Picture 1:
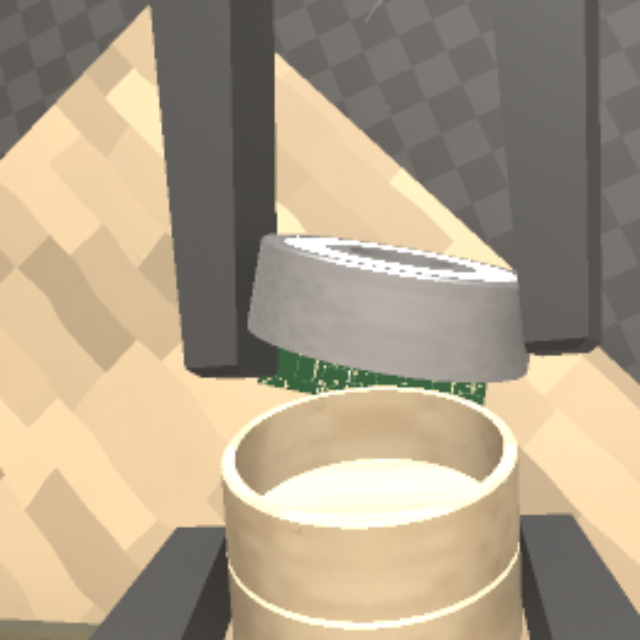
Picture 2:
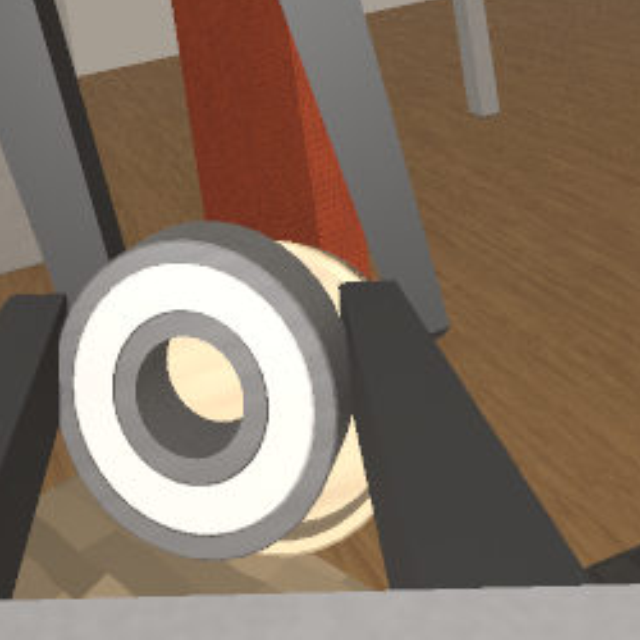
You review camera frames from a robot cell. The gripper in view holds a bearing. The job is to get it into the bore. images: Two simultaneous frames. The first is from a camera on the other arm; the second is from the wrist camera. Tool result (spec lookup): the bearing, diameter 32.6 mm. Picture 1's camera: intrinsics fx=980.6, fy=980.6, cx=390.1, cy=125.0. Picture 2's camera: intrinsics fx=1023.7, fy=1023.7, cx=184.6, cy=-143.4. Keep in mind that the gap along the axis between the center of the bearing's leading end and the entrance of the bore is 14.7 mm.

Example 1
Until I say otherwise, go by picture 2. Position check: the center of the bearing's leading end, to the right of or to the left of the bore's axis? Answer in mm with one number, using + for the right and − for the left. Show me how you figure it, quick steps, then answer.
Leading end at (216, 365), bore at (269, 390)
Gap along the axis ≈ 14.7 mm
Pushed straight in, it lands at (235, 355)
Its miss has a component of 32.7 px to the left
Scale that way ≈ 7.67 px/mm
Offset = 32.7 / 7.67 = 4.3 mm
Answer: -4.3
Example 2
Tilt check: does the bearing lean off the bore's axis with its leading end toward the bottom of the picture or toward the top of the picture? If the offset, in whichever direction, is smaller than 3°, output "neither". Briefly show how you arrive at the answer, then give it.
Leading end at (216, 365)
10 mm back along its center line: (189, 396)
If it were straight, that would be at (200, 373)
The difference has a component of 24.0 px toward the bottom of the picture
At about 10.32 px/mm, that's 24.0 / 10.32 = 2.3 mm
Its tail end leans asin(2.3 / 10) = 13° that way, so its leading end points toward the top of the picture
Answer: up
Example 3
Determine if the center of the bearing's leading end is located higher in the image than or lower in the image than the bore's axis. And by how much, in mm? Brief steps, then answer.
Leading end at (216, 365), bore at (269, 390)
Gap along the axis ≈ 14.7 mm
Pushed straight in, it lands at (235, 355)
Its miss has a component of 34.5 px toward the top of the picture
Scale that way ≈ 8.62 px/mm
Offset = 34.5 / 8.62 = 4.0 mm
Answer: higher, 4.0 mm
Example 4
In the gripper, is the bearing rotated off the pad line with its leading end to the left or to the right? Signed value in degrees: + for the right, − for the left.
+16
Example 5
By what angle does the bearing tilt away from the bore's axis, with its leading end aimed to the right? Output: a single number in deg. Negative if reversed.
+8
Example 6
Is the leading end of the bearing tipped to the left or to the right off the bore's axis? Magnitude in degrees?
right, 8°
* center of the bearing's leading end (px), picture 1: (387, 344)
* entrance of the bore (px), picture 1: (369, 444)
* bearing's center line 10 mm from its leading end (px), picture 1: (400, 259)
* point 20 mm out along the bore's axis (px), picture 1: (362, 287)
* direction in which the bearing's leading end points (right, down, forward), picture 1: [-0.16, 0.99, -0.04]
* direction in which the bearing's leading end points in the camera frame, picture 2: [0.33, 0.12, 0.94]
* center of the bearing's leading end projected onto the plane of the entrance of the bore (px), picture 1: (392, 463)
